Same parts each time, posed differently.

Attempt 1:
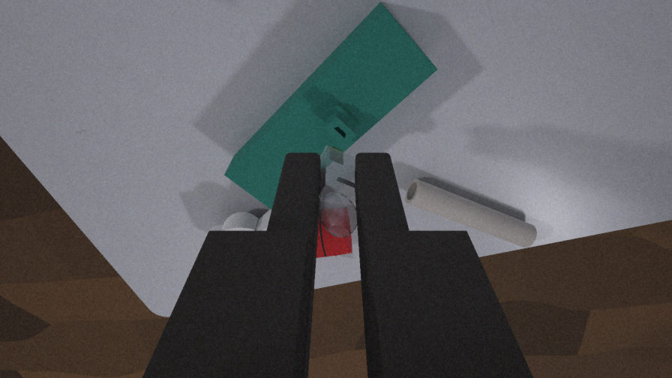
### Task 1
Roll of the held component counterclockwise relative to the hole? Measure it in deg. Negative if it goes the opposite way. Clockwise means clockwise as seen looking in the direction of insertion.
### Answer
19

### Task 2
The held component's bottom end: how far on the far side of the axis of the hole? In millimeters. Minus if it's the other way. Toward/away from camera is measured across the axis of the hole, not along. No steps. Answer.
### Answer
0

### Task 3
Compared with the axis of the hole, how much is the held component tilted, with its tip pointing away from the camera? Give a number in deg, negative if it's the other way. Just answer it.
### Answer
-1
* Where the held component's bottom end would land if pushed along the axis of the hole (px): (337, 130)

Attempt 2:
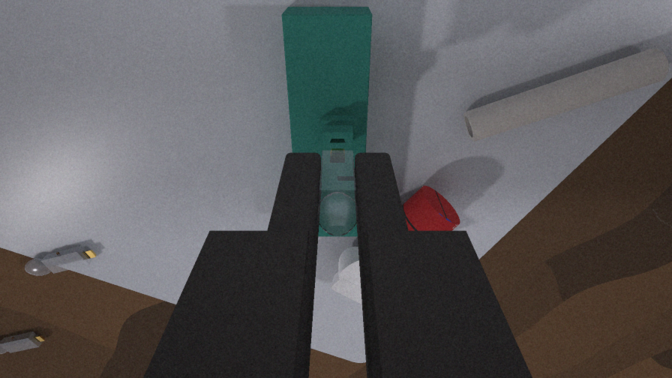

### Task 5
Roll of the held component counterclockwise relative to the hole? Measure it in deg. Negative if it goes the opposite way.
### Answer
0

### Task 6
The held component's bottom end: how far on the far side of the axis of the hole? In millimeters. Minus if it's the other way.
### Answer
0

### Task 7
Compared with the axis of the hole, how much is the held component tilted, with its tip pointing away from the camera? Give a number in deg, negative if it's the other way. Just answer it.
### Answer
0
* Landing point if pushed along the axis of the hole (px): (337, 140)

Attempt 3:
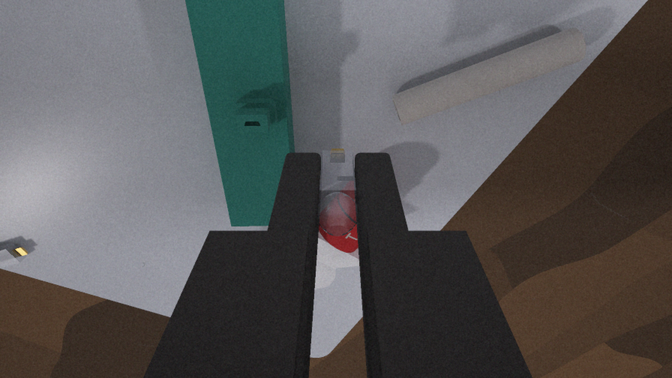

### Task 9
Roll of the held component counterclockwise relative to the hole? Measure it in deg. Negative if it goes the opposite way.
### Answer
0

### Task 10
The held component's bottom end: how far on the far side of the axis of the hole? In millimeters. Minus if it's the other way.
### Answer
1

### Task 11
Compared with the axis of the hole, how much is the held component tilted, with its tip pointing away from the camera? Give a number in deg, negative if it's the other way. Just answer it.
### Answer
-1
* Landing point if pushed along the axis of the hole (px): (336, 139)

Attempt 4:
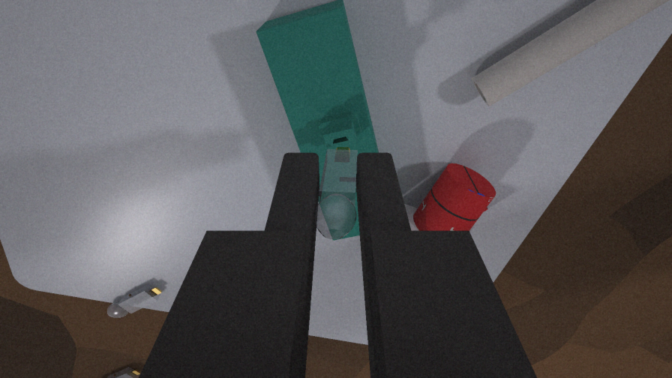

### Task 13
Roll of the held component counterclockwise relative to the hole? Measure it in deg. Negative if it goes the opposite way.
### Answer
-15

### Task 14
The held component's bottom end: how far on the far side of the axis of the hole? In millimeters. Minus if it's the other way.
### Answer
0

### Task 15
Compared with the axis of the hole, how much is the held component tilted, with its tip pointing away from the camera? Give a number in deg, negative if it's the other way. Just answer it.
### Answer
-2
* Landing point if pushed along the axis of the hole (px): (343, 141)
